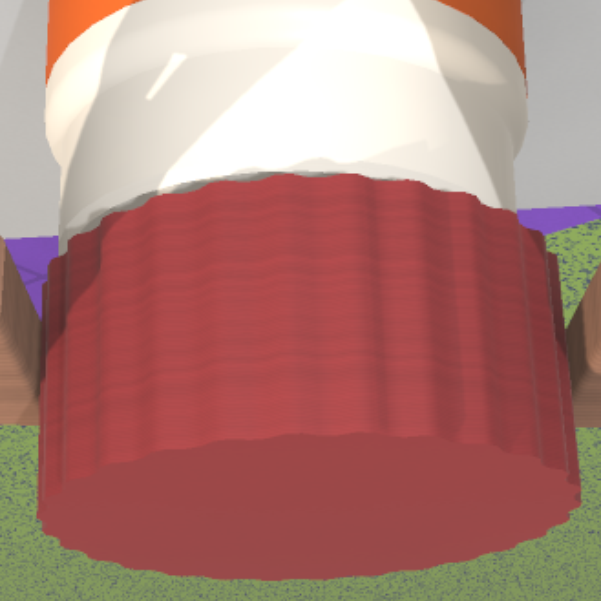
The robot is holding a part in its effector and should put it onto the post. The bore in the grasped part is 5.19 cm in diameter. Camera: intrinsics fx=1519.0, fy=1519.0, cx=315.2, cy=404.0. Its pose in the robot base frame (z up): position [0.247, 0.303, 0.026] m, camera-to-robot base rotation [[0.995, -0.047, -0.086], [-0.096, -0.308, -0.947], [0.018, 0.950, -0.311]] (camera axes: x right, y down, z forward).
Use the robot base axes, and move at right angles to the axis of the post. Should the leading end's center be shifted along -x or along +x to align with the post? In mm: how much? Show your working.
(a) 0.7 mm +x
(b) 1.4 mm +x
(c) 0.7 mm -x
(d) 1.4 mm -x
Move right ≈ -1.4 mm, along [0.99, -0.10, 0.00]
Move to the far side ≈ -0.3 mm, along [-0.10, -0.99, 0.00]
x: -1.4 × 0.99 + -0.3 × -0.1 = -1.4 mm
Answer: d
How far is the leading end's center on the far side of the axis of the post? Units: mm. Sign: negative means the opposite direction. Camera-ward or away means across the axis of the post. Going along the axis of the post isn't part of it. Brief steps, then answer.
Leading end at (301, 295), post at (289, 271)
Gap along the axis ≈ 2.8 mm
Pushed straight on, it lands at (301, 272)
Its miss has a component of 1.1 px to the far side
Scale that way ≈ 3.54 px/mm
Offset = 1.1 / 3.54 = 0.3 mm
Answer: +0.3
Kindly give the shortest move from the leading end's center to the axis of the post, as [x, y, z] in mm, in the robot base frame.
[-1.3, 0.4, 0.0]
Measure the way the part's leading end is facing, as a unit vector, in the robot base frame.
[-0.02, -0.03, -1.00]
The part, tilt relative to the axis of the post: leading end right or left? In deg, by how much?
1° left
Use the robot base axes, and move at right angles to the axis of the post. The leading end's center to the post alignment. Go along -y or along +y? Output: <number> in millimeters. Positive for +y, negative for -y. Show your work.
Move right ≈ -1.4 mm, along [0.99, -0.10, 0.00]
Move to the far side ≈ -0.3 mm, along [-0.10, -0.99, 0.00]
y: -1.4 × -0.1 + -0.3 × -0.99 = 0.4 mm
Answer: +0.4
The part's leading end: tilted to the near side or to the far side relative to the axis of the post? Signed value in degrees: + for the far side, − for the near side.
+2
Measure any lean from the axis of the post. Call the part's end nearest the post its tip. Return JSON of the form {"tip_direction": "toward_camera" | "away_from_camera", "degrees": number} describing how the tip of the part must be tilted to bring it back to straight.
{"tip_direction": "toward_camera", "degrees": 2}
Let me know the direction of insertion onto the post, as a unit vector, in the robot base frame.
[0.00, 0.00, -1.00]
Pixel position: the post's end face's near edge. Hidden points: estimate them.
(286, 171)
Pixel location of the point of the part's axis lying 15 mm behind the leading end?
(306, 423)
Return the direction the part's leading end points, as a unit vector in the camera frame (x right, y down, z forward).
[-0.04, -0.94, 0.34]
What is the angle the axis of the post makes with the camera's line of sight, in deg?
67
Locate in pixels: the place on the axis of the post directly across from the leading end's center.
(289, 295)
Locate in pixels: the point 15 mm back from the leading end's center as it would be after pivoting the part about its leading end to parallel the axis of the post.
(303, 425)
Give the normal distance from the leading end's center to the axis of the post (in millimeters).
1.4
